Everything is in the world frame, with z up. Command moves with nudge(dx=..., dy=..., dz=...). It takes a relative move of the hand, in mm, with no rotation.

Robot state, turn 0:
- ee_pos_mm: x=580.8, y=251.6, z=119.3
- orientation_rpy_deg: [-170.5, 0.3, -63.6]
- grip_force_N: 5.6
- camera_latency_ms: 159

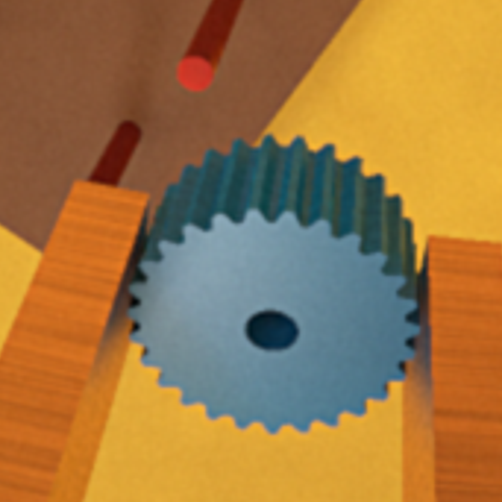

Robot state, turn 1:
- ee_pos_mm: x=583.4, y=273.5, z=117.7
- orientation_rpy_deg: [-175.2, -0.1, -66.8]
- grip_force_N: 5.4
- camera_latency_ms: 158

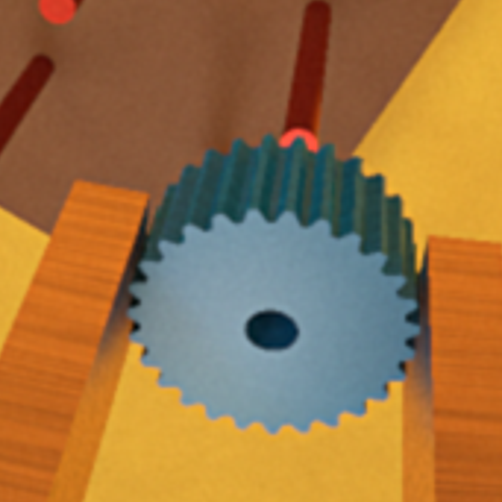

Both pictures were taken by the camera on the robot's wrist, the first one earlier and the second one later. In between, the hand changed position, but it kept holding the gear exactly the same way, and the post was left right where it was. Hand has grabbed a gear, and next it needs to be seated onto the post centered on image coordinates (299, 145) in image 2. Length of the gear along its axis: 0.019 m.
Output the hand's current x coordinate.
583.4
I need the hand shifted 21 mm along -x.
nudge(dx=-21.0, dy=0.0, dz=0.0)
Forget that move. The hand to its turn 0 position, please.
nudge(dx=-2.6, dy=-21.9, dz=1.6)
